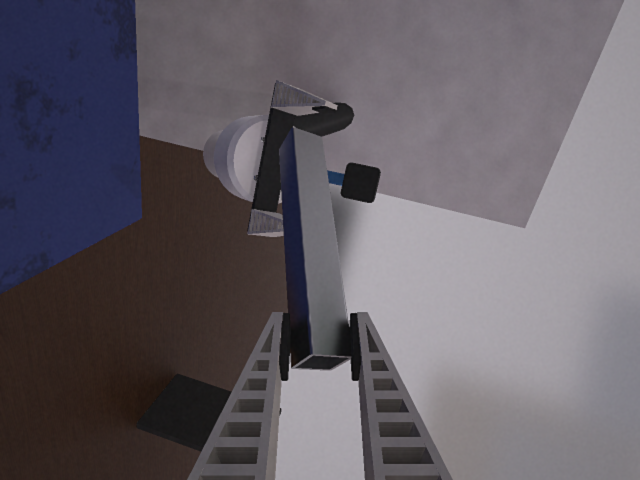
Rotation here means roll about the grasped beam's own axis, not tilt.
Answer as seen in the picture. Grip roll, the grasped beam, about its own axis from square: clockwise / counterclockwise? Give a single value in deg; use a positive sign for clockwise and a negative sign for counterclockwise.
28.0
